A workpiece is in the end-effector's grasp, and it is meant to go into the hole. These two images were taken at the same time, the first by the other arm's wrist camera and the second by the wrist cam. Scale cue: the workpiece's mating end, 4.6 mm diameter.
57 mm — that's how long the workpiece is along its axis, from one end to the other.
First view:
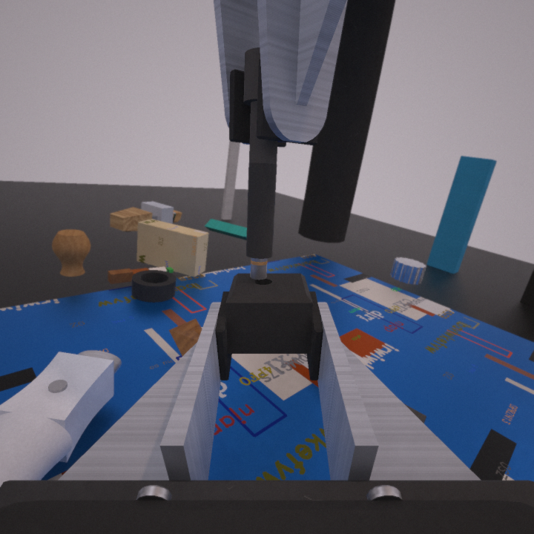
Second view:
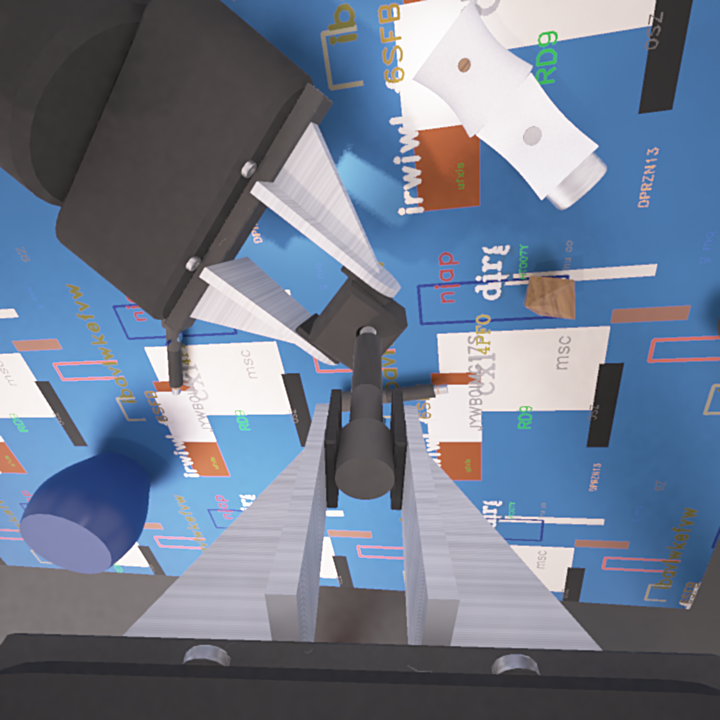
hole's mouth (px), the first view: (263, 281)
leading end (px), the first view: (258, 277)
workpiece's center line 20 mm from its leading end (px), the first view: (261, 206)
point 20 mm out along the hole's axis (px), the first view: (262, 211)
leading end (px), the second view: (368, 333)
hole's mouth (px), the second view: (364, 334)
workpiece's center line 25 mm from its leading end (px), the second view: (367, 381)
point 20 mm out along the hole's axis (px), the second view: (362, 367)
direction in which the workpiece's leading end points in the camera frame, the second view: [0.02, -0.50, 0.86]
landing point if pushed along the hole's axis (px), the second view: (368, 331)
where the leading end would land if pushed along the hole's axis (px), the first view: (258, 281)
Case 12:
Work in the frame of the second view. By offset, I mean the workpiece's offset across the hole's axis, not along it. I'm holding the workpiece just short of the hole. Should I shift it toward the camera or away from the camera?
I should shift it away from the camera.
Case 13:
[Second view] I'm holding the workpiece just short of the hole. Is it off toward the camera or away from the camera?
It's off toward the camera.
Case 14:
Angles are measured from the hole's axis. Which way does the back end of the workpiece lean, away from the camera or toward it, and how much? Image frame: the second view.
Away from the camera, 3 degrees.
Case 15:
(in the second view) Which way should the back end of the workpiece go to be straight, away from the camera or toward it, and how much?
Toward the camera, 3 degrees.
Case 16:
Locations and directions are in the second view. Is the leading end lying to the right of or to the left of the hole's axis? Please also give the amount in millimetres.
1 mm right
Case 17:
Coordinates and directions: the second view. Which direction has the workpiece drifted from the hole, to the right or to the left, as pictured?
It has drifted to the right.
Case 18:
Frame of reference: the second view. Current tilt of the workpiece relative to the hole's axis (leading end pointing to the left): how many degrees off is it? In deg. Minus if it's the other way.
0
